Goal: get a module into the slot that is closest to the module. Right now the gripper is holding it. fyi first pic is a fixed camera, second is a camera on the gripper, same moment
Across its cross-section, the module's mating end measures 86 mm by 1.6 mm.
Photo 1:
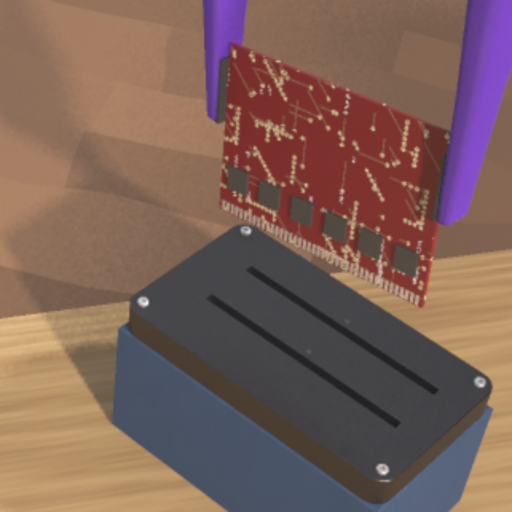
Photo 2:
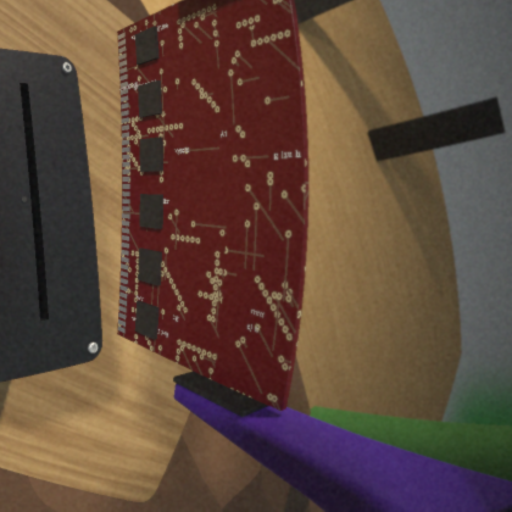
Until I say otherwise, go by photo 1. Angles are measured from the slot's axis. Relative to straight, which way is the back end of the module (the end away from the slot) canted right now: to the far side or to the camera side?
Far side
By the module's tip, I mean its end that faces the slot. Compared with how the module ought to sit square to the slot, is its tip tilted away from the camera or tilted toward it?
Toward it
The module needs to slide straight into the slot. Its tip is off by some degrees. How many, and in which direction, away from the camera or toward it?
10 degrees, toward the camera.
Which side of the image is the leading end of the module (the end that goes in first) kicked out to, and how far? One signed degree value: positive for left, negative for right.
-4°
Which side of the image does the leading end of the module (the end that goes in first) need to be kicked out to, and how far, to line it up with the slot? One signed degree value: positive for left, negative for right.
4°
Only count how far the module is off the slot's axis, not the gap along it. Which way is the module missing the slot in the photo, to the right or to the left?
It's missing it to the left.
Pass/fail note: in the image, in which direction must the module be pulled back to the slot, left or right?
Right
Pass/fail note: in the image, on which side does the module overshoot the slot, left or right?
Left
